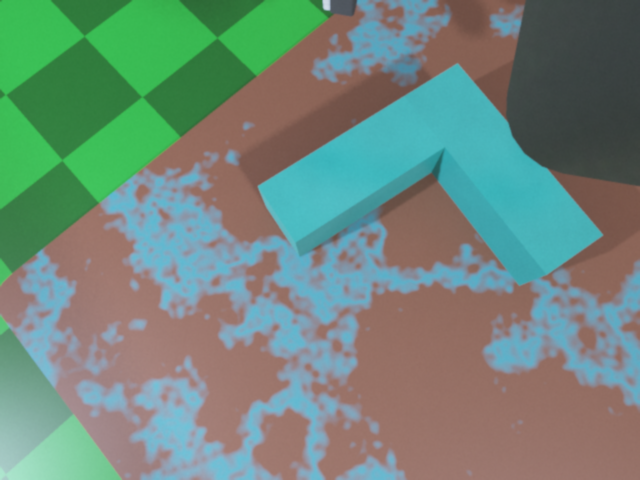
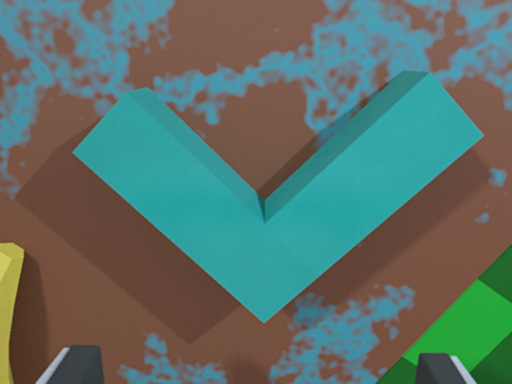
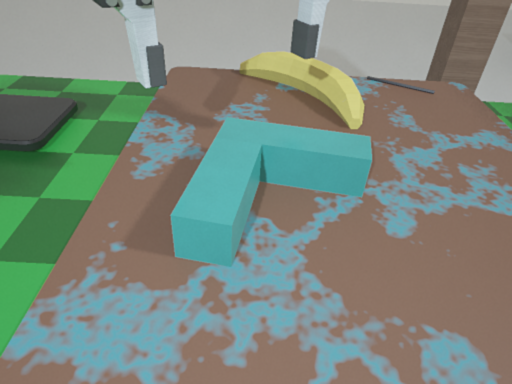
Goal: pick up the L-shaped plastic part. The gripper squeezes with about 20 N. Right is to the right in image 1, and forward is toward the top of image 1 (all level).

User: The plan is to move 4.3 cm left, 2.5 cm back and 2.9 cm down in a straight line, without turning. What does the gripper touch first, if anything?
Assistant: Nothing
